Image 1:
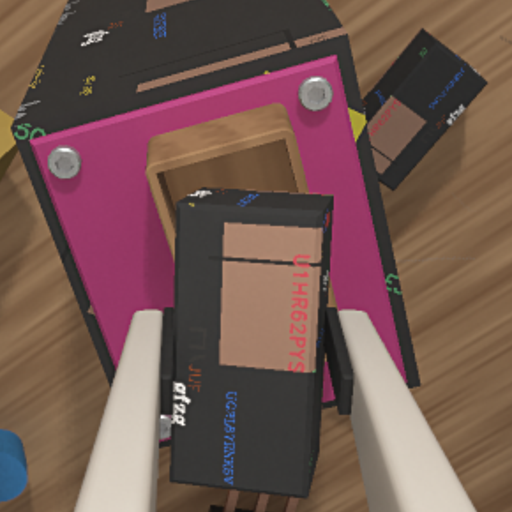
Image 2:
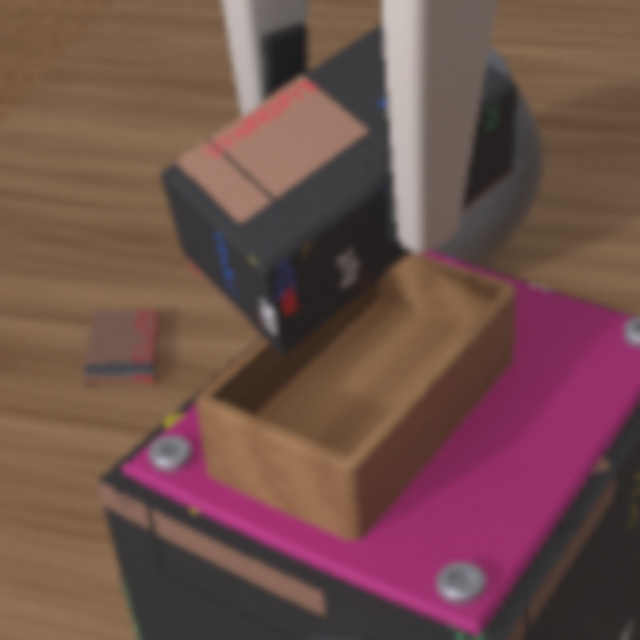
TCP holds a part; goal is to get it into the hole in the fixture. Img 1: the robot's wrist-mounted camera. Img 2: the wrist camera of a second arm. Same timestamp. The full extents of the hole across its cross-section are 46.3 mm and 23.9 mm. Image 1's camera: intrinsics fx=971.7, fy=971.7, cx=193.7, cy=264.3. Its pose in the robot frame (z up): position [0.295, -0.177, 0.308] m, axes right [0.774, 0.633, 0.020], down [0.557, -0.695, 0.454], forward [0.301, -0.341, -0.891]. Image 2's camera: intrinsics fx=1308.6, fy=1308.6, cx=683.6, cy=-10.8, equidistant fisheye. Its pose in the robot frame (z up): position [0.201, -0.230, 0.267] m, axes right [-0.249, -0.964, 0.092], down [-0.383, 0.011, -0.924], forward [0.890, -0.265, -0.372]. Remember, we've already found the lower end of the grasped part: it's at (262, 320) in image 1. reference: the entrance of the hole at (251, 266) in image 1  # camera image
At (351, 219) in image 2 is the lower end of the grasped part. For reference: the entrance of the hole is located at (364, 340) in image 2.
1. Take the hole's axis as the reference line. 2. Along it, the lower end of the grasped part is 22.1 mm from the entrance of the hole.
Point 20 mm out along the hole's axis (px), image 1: (260, 320)
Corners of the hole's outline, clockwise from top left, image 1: (155, 173), (284, 138), (338, 351), (222, 379)
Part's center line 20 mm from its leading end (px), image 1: (242, 353)
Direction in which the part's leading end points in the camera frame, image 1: [0.22, -0.19, 0.96]
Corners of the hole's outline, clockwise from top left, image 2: (208, 396), (378, 245), (504, 287), (348, 457)
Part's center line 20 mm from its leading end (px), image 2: (341, 126)
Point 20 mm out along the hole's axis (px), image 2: (359, 229)
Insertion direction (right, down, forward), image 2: [-0.09, 0.92, 0.37]
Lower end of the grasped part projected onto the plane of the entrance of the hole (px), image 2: (357, 343)
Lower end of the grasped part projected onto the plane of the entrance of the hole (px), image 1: (253, 261)

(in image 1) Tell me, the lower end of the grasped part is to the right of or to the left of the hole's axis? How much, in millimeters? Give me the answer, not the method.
Right, 0.4 mm

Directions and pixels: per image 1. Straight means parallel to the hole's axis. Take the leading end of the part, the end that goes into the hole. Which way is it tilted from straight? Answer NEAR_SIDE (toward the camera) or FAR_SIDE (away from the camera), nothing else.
FAR_SIDE

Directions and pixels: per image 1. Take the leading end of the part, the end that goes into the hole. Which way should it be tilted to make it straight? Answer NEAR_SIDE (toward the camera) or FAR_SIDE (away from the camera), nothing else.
NEAR_SIDE

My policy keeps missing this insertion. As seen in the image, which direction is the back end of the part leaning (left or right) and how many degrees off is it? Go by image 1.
Left, 11 degrees

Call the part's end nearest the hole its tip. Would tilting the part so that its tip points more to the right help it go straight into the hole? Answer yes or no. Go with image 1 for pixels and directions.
no

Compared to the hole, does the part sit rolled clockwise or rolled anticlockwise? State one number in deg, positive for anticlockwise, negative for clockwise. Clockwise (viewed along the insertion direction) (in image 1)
-16

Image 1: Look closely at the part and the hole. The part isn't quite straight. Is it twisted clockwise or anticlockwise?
clockwise

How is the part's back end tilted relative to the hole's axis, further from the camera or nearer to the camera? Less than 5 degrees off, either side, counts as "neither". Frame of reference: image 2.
Nearer

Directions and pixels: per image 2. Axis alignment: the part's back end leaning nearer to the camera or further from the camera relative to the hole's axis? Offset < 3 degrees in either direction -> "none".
Nearer
